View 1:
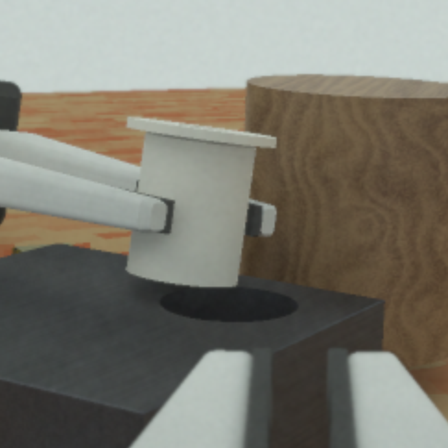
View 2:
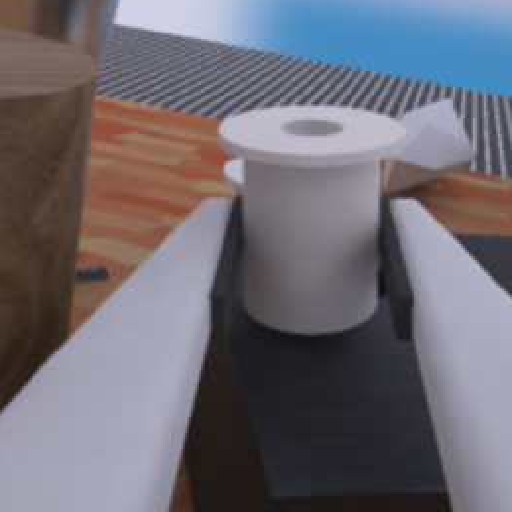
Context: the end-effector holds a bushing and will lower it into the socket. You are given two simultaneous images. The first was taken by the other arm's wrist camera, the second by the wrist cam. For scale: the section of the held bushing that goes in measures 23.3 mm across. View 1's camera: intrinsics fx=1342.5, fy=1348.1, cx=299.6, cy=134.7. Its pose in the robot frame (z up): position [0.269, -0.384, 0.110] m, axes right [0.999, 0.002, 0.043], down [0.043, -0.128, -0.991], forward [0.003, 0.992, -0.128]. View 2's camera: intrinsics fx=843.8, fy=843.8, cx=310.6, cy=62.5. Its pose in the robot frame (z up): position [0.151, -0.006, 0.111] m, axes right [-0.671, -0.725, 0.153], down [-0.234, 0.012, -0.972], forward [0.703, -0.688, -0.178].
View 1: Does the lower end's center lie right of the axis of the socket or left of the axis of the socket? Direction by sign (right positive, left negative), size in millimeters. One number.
-9.9
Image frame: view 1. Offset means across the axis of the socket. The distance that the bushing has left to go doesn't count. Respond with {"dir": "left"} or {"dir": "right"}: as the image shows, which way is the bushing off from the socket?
{"dir": "left"}
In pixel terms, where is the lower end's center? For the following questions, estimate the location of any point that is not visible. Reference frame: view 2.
[310, 300]
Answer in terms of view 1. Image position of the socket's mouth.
[229, 303]
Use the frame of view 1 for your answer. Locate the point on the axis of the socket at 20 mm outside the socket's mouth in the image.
[232, 204]
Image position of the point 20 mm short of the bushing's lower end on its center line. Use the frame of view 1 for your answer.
[195, 182]
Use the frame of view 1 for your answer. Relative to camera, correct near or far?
Near
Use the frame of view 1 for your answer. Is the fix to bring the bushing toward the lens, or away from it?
Toward the lens, 13.9 mm.
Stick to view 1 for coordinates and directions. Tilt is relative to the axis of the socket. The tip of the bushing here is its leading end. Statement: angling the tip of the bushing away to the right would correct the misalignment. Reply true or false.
true
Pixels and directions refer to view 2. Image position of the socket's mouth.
[321, 271]
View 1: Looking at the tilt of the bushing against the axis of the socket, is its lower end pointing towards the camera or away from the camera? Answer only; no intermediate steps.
towards
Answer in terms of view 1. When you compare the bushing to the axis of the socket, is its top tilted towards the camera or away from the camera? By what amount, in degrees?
6 degrees away
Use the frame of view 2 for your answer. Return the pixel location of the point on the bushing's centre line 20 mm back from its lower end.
[311, 192]
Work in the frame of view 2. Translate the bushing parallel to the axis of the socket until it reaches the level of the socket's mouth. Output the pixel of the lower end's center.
[308, 310]
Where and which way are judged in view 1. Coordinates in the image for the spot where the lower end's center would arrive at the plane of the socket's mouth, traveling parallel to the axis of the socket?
[181, 285]
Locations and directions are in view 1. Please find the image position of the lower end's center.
[181, 276]
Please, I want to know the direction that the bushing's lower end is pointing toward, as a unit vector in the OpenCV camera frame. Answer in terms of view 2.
[-0.01, 0.98, 0.18]
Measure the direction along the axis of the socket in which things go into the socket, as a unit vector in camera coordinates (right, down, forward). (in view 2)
[-0.15, 0.97, 0.18]
